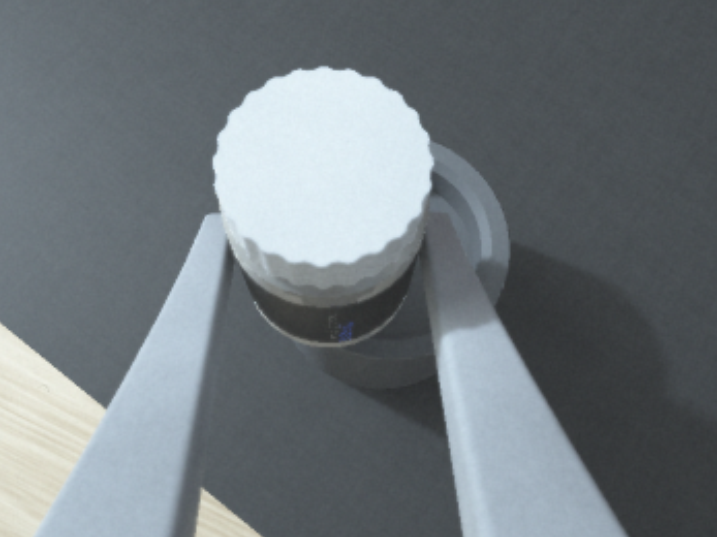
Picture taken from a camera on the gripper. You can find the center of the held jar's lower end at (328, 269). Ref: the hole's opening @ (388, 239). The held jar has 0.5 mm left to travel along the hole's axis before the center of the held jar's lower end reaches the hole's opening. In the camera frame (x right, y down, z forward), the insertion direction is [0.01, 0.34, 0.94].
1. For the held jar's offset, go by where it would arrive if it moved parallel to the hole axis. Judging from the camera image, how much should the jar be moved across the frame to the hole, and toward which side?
13.1 mm toward the right
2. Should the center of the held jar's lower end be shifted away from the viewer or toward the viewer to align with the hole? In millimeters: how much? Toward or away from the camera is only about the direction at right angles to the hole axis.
away, 9.1 mm
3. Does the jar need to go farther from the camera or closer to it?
Farther from the camera, by 9.1 mm.
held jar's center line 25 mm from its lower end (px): (326, 229)
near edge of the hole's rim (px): (379, 330)
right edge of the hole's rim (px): (483, 250)
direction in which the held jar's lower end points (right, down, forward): [0.03, 0.34, 0.94]
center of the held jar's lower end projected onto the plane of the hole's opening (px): (328, 269)
